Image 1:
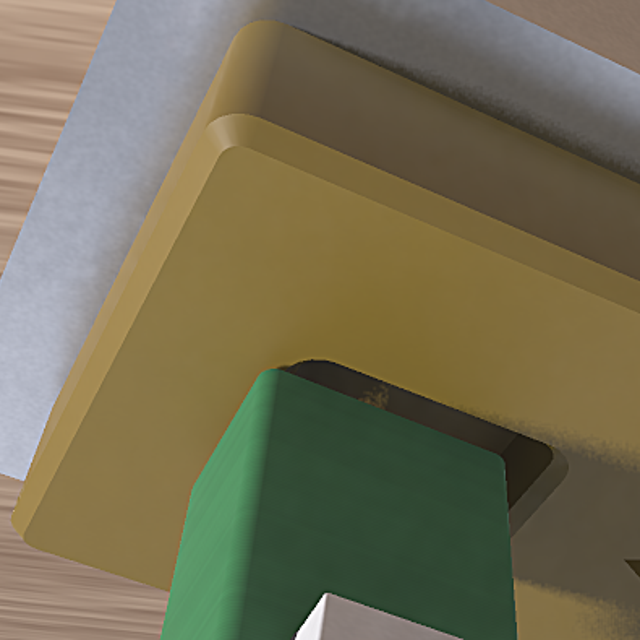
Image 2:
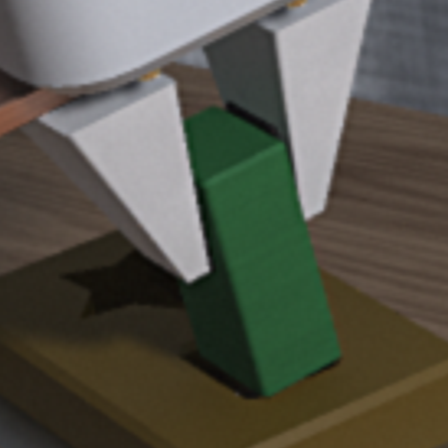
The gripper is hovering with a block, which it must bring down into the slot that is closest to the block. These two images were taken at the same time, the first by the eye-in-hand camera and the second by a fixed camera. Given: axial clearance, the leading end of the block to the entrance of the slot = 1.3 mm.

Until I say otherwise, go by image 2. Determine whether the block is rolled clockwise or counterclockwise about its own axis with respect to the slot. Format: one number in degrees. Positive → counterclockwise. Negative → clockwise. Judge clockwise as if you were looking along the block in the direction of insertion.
-1

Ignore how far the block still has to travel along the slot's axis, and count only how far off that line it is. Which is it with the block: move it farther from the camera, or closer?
Move it farther from the camera, 3.9 mm.

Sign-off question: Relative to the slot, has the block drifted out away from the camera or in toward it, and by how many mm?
In toward the camera, 3.9 mm

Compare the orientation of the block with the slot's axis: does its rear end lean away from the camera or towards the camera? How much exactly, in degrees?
towards, 3 degrees

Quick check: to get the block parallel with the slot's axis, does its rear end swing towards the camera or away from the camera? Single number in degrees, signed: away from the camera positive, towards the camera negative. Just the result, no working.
3

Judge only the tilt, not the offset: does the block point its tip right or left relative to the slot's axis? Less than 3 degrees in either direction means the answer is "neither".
right

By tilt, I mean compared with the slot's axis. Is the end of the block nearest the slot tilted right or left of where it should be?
right

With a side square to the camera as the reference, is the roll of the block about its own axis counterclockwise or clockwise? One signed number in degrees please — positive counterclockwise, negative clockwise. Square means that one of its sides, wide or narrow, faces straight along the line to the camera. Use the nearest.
25
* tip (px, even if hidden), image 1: (348, 472)
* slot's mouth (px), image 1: (391, 475)
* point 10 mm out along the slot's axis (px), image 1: (384, 556)
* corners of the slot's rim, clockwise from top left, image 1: (306, 363), (562, 461), (465, 571), (225, 488)
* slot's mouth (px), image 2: (258, 355)
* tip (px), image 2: (271, 357)
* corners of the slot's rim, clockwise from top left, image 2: (178, 350), (263, 314), (338, 360), (252, 398)
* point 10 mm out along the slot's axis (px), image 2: (251, 314)
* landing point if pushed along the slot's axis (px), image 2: (271, 362)
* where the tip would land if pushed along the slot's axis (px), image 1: (349, 462)
